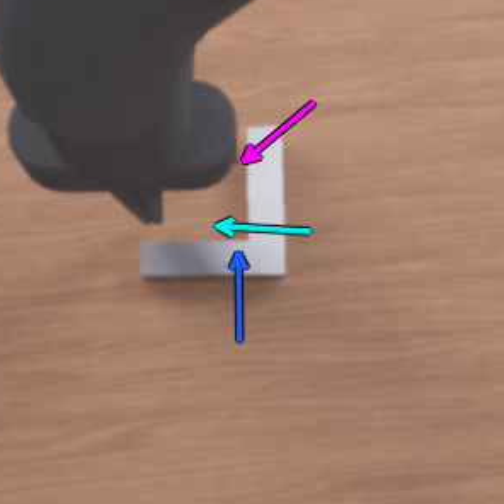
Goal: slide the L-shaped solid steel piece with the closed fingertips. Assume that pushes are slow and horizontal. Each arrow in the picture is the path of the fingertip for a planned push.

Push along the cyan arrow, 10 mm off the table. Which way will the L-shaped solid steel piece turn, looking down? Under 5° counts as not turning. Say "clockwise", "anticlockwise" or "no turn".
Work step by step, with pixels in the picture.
The push goes from (308, 231) to (217, 226).
In the picture, it goes mostly left.
The center of mass is at (237, 227).
The push's line passes through the center of mass.
Pushing left, through the center of mass, slides it with almost no turn.
Answer: no turn
